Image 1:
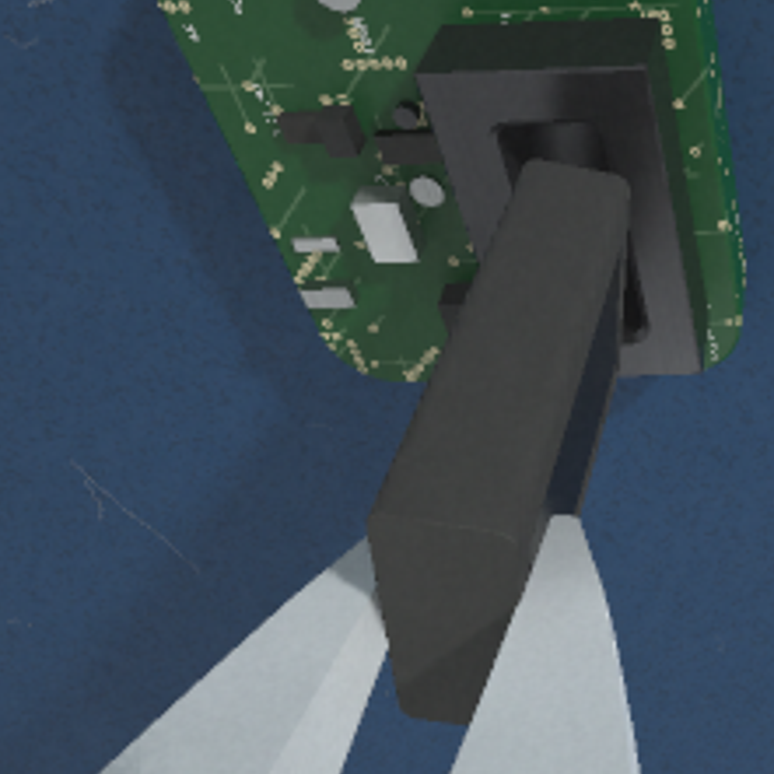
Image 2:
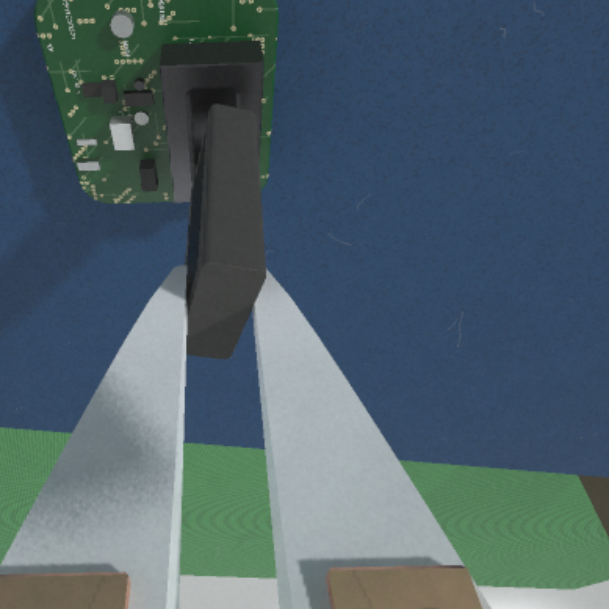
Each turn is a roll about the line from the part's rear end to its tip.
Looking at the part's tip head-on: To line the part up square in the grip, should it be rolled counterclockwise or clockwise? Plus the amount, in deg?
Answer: 14° clockwise

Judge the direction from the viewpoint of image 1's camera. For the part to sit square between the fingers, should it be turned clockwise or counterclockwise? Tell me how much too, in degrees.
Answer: 14° counterclockwise
